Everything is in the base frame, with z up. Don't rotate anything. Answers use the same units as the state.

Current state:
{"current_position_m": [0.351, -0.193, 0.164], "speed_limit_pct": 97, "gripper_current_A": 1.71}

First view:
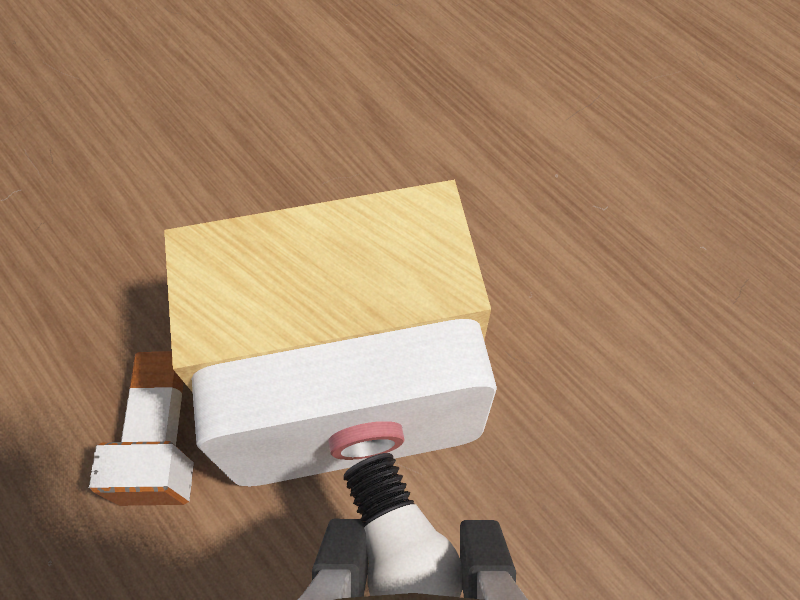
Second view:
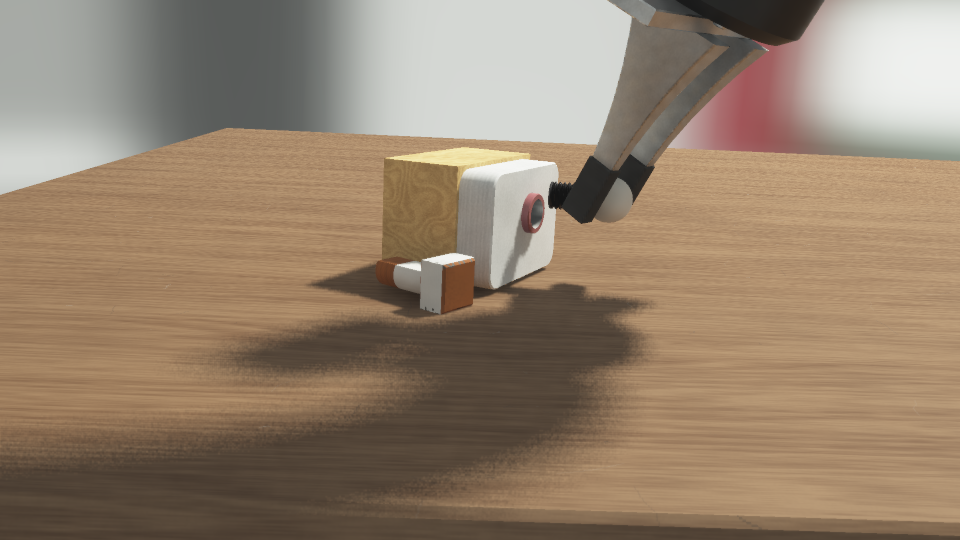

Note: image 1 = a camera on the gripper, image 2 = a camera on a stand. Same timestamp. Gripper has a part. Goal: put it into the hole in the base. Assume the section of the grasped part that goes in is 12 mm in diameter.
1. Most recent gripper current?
1.71 A
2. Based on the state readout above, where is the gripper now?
[0.351, -0.193, 0.164]
